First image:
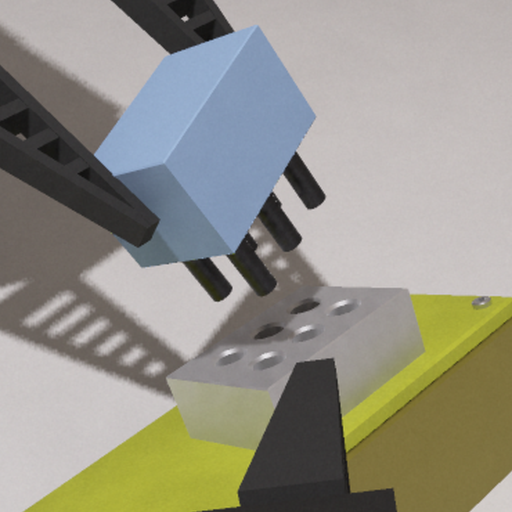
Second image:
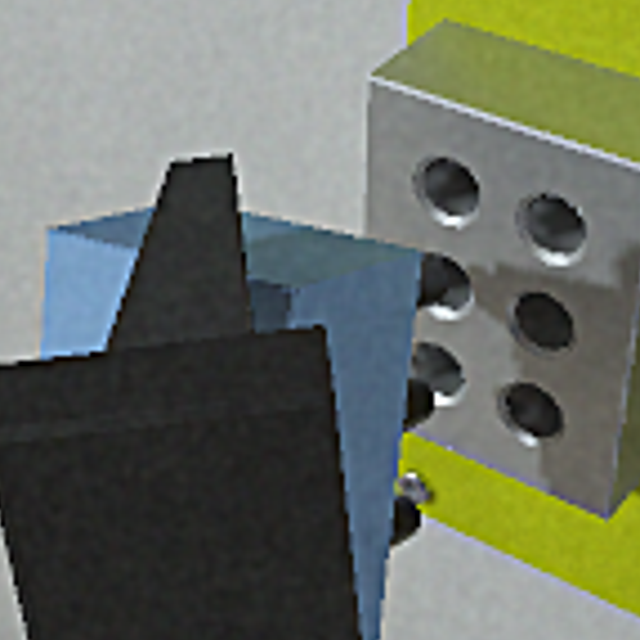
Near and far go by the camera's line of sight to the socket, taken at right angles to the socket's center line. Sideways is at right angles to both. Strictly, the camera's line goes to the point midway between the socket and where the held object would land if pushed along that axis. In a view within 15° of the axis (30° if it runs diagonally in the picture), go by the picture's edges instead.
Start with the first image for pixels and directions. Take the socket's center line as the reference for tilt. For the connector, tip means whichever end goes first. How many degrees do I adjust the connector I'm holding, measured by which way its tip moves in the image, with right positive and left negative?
-16°
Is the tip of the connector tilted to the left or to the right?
The tip is tilted to the right.
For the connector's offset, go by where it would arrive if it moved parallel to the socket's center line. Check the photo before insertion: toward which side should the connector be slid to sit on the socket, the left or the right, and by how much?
The left, 2.3 mm
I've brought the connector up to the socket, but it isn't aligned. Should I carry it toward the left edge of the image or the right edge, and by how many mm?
The left edge, 2.3 mm
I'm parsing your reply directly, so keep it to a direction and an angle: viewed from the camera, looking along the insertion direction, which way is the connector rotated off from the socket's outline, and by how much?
counterclockwise 8°
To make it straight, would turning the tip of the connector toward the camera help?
Yes
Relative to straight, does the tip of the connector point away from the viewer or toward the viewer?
away
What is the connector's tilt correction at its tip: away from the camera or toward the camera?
The tip needs 13° toward the camera.
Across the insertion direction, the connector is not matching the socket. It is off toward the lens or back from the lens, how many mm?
Toward the lens, 2.9 mm.
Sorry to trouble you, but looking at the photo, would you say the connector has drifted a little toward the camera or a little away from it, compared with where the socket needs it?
toward
